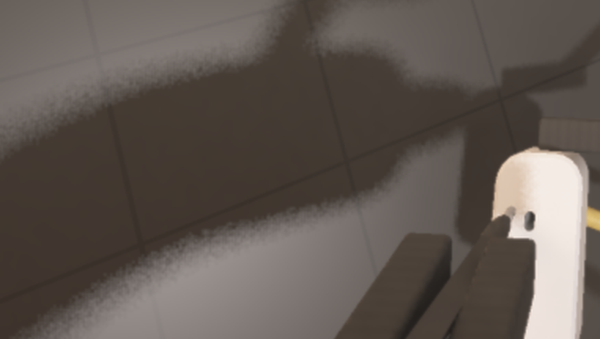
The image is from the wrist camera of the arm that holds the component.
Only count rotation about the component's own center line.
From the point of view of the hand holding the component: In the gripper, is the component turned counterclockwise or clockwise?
Clockwise
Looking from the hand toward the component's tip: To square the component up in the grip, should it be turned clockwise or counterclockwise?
Counterclockwise
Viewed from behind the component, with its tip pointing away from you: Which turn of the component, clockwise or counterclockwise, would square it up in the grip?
Counterclockwise
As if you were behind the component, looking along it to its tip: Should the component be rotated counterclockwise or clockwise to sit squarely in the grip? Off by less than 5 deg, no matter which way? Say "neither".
Counterclockwise
